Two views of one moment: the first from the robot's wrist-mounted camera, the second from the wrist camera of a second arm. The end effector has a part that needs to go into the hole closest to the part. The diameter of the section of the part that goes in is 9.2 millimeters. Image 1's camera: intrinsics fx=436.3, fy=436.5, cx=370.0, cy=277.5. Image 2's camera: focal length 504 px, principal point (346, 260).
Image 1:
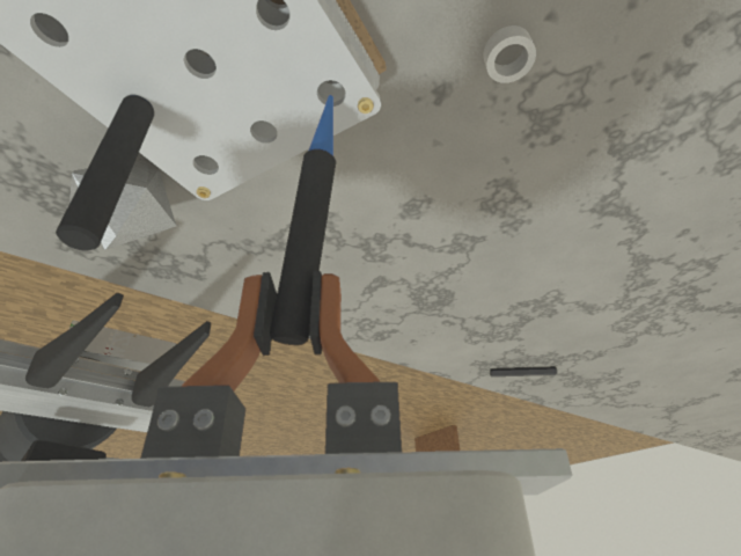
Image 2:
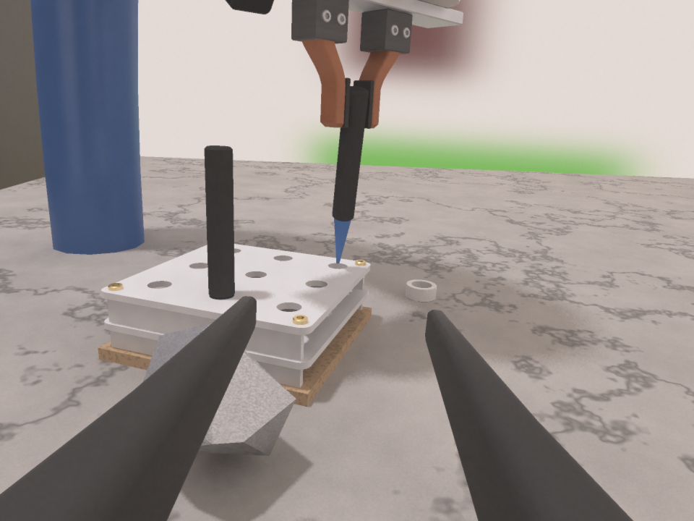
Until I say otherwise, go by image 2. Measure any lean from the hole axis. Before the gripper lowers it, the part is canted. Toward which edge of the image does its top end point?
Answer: Right
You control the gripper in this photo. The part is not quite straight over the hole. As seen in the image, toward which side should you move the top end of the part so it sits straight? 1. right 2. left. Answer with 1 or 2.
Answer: 2
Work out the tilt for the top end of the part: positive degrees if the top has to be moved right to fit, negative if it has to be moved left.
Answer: -3°
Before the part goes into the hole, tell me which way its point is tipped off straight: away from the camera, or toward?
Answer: Away
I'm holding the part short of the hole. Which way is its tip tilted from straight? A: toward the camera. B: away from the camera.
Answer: B
